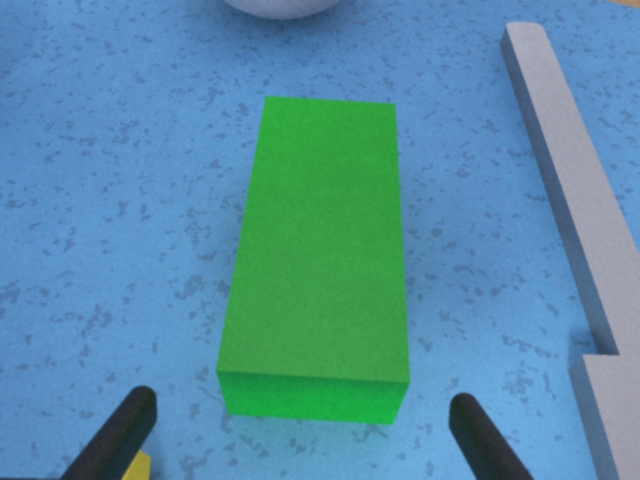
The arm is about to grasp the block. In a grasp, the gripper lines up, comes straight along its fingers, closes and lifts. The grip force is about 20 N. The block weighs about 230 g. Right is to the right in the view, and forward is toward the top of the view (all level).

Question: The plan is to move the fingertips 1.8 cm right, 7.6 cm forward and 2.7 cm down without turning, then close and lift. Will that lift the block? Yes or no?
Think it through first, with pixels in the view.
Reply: Open fingertips: (260, 230) and (449, 235)
Their height above the table: 2.6 cm
Way in: a finger hits the block at (244, 253).
Answer: No

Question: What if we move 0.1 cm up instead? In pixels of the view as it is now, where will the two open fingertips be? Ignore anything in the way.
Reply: (158, 403) and (448, 409)

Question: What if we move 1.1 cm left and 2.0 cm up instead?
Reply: (85, 370) and (415, 378)

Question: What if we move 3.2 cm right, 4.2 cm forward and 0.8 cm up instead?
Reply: (295, 249) and (544, 256)

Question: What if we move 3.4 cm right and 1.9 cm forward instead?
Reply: (299, 335) and (561, 342)

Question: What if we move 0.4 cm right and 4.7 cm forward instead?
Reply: (200, 249) and (436, 255)
